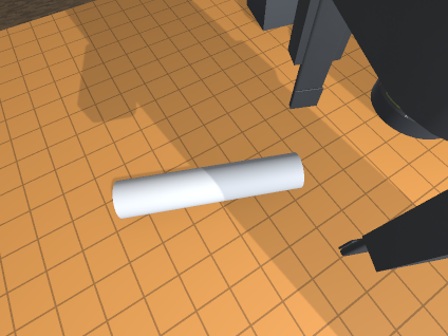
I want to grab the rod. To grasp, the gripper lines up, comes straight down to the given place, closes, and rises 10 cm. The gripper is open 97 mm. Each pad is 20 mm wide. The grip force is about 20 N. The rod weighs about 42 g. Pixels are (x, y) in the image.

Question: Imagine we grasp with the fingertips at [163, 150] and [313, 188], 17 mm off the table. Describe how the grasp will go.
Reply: It slips out of the fingers as they lift.
